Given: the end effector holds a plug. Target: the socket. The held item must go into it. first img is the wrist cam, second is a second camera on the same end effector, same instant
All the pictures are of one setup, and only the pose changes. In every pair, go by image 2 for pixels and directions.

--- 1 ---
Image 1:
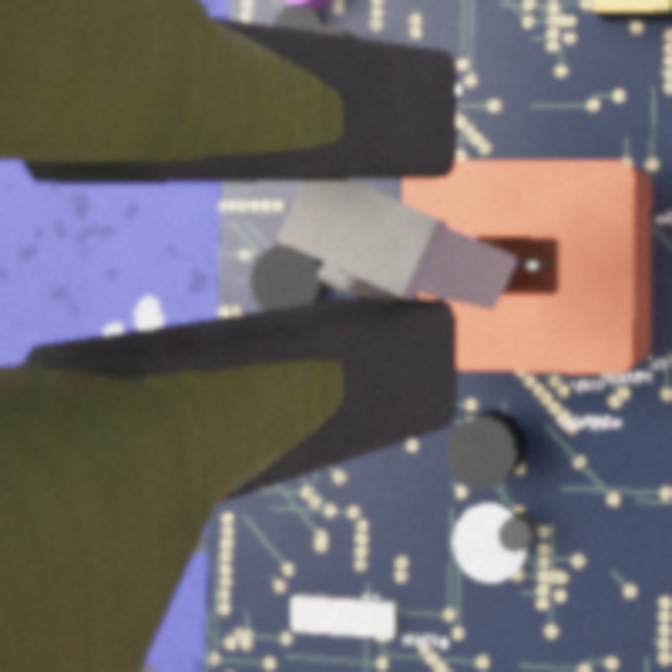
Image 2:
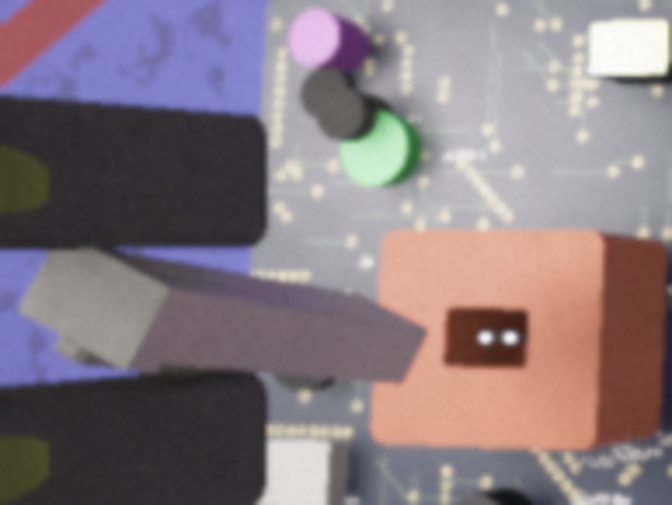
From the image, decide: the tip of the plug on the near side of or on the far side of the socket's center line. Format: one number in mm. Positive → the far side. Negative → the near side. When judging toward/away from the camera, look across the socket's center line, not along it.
1.4
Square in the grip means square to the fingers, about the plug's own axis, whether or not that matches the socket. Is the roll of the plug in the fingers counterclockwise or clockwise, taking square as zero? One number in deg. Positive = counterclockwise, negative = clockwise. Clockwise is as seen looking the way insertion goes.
-22
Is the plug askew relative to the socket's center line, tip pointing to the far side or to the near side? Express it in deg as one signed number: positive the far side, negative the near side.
1
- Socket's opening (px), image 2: (485, 337)
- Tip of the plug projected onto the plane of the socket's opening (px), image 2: (471, 337)

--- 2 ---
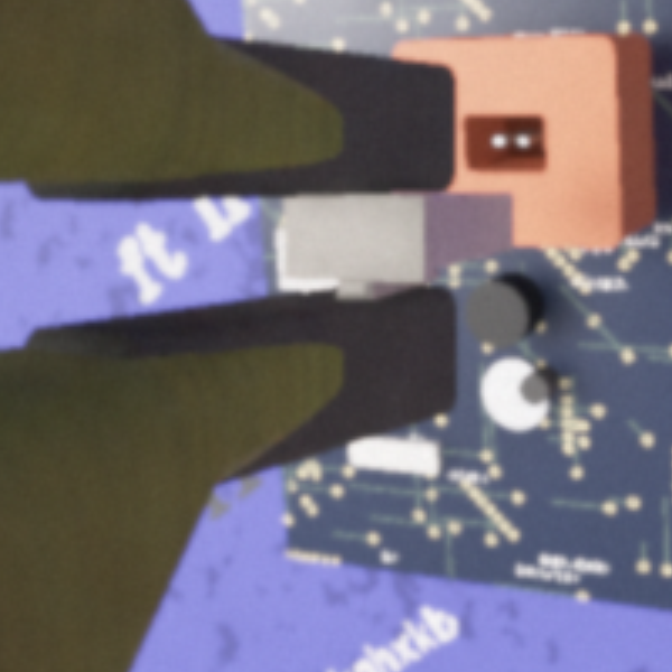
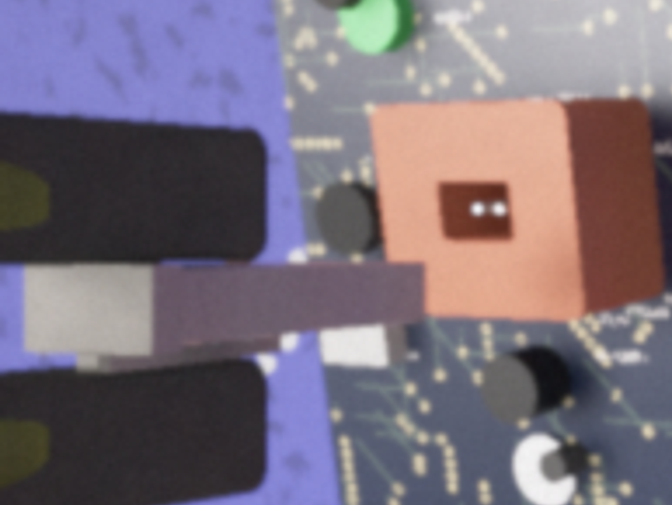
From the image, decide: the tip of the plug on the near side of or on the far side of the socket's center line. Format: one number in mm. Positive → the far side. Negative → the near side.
-0.7
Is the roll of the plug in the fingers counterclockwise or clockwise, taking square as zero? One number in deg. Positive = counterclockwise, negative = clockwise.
0
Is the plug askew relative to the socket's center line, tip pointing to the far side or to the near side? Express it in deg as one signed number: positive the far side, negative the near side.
10
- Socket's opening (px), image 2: (475, 211)
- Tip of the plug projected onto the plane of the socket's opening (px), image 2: (494, 268)
